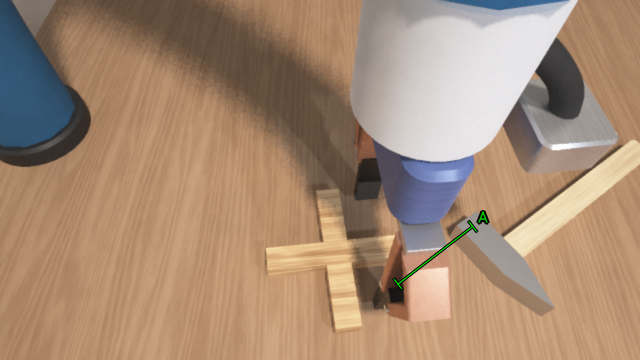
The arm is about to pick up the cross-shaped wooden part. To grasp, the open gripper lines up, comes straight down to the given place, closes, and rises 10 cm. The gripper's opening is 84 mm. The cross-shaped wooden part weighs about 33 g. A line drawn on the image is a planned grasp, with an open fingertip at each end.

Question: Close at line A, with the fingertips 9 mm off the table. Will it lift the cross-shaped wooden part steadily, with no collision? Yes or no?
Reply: No
